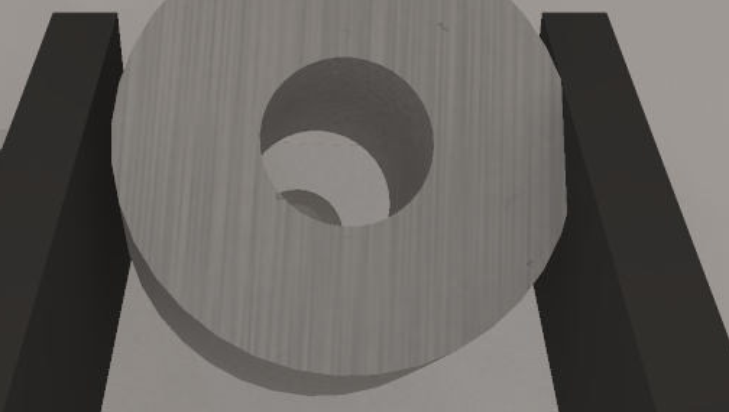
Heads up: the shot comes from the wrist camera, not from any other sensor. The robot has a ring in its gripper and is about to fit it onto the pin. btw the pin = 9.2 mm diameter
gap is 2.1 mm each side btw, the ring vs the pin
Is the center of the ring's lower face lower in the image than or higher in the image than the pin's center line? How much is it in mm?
1 mm higher

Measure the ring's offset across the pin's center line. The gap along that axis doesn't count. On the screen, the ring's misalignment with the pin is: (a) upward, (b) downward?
(a) upward

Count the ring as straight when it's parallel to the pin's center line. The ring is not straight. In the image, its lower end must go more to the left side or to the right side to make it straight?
right

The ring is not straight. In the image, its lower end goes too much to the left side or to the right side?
left

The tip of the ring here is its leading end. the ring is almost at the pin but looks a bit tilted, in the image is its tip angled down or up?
its tip is angled up.
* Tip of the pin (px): [296, 229]
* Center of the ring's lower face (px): [317, 200]
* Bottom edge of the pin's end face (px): [296, 255]
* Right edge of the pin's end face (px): [322, 229]
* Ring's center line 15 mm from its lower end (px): [336, 161]
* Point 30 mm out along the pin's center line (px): [286, 141]
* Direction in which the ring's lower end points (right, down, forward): [-0.11, 0.23, 0.97]
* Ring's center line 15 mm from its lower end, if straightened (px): [316, 155]
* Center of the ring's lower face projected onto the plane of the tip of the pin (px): [318, 219]
